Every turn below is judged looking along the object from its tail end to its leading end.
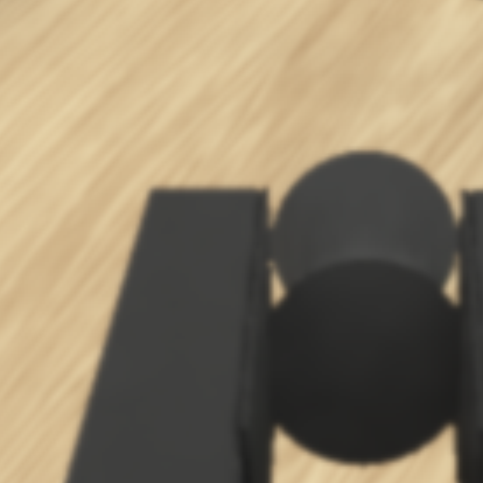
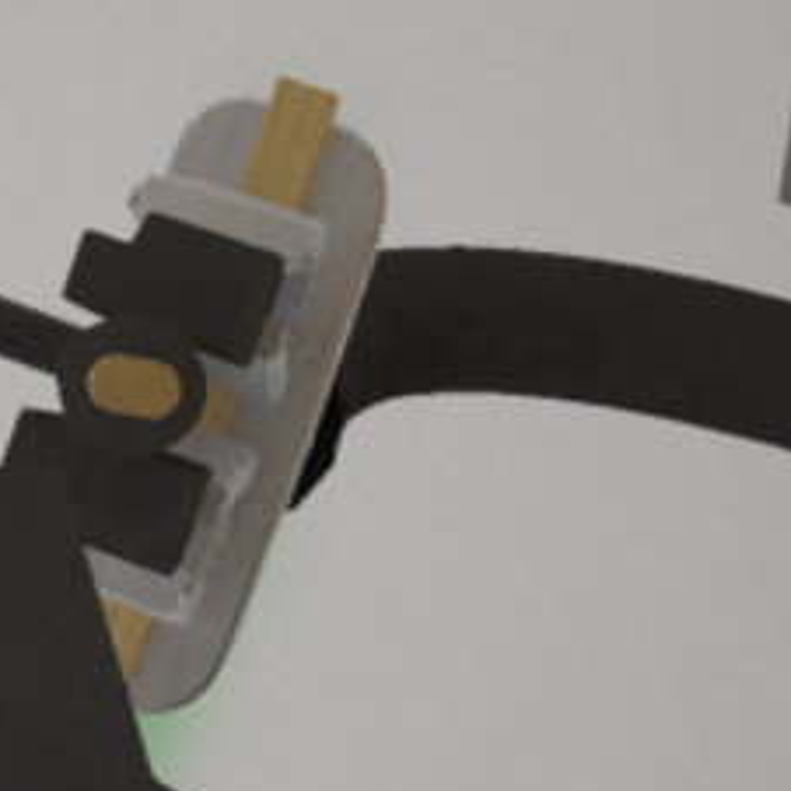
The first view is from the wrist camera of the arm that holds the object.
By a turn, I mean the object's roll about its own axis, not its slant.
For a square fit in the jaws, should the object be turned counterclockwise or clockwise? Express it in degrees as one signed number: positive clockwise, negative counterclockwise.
-10
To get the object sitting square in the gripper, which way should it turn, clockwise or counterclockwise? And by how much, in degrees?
10° counterclockwise
